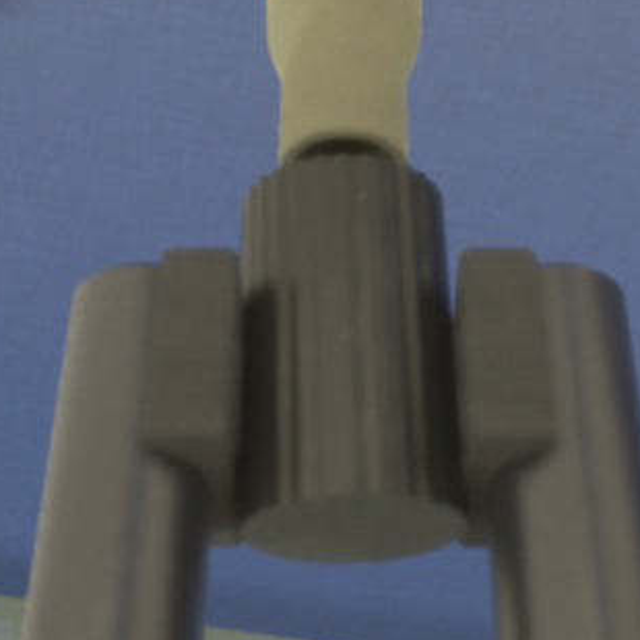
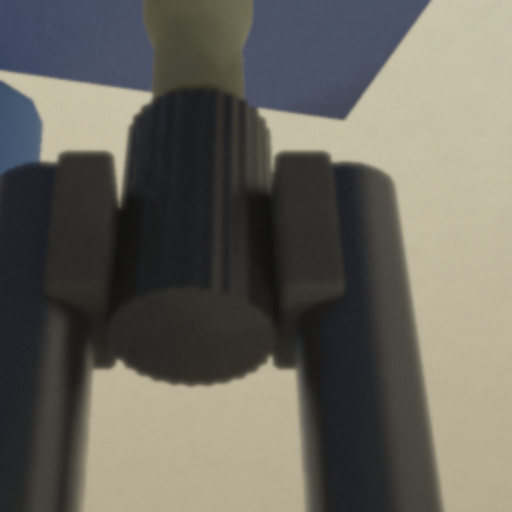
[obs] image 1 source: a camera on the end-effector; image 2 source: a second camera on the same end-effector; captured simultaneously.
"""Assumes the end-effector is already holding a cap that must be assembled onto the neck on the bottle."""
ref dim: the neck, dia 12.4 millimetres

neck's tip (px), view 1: [343, 171]
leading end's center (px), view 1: [342, 207]
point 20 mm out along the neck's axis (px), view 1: [343, 353]
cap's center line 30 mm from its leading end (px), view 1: [353, 529]
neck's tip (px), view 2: [198, 112]
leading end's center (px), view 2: [199, 140]
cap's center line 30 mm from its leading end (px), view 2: [191, 338]
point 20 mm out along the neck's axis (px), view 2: [198, 244]
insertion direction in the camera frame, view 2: [0.00, -0.76, 0.65]
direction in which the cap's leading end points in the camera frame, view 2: [0.03, -0.66, 0.75]
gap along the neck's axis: 4.4 mm
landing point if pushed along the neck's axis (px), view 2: [199, 113]
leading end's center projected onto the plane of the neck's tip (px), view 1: [342, 170]

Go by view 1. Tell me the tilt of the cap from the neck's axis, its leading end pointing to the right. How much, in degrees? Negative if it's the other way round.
-2

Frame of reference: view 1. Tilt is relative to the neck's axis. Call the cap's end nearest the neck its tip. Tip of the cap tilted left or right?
Left

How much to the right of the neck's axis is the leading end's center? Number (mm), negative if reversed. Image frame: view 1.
-0.1

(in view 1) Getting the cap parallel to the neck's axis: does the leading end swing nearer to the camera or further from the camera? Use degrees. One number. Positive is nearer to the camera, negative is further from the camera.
-8

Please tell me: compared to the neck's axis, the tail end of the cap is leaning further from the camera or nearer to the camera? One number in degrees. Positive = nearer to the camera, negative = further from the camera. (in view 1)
-8

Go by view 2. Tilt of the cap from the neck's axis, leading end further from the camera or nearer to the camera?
further

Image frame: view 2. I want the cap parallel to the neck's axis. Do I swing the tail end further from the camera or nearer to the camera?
further
